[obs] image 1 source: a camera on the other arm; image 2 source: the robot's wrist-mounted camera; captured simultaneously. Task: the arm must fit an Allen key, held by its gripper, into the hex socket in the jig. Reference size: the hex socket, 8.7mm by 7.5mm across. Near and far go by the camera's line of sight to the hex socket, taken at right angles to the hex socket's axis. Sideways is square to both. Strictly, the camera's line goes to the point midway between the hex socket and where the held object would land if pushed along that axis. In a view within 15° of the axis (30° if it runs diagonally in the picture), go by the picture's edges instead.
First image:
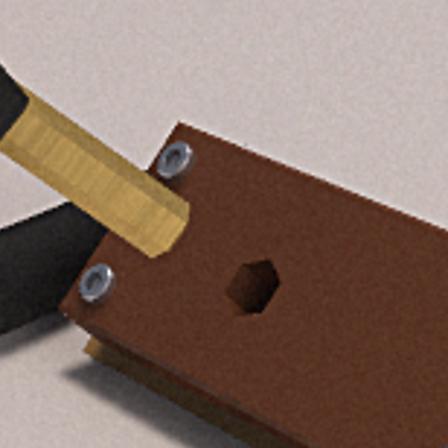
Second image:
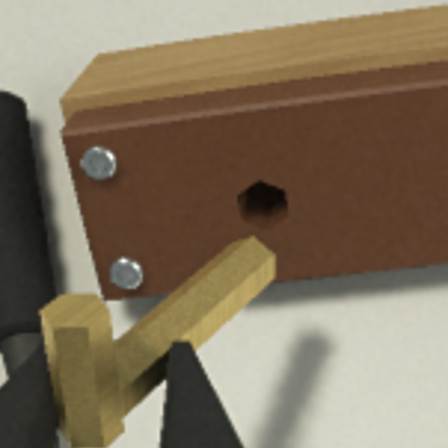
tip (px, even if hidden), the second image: (255,258)
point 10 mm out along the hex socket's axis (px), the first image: (207,250)

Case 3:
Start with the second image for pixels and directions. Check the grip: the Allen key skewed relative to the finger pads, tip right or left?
right

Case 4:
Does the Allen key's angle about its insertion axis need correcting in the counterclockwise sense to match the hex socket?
Yes.
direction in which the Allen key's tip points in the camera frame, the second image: [0.50, -0.42, 0.76]
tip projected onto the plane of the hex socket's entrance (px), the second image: (264,211)
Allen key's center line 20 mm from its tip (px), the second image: (175,329)
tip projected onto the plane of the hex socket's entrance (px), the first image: (248,294)

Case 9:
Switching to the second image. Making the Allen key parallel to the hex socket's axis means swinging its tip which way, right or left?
left

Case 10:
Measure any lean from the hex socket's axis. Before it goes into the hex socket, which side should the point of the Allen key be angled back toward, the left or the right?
It should be angled back toward the left.
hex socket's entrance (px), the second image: (263,205)
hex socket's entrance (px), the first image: (252,288)
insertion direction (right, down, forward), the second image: [0.08, -0.41, 0.91]
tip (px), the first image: (173,233)

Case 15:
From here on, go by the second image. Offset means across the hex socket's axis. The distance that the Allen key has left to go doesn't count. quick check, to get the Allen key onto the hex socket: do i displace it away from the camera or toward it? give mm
toward the camera, 0.9 mm

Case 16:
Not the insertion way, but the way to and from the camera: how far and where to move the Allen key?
0.9 mm closer to the camera

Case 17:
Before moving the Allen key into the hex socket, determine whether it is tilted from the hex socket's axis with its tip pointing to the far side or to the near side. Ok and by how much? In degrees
9° to the near side

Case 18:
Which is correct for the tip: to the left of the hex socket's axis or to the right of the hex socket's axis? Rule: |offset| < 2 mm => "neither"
neither

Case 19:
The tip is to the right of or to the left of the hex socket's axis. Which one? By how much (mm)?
0.4 mm right
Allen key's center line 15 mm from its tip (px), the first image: (74,163)

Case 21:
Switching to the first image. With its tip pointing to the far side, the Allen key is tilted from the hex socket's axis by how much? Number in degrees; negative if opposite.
-25
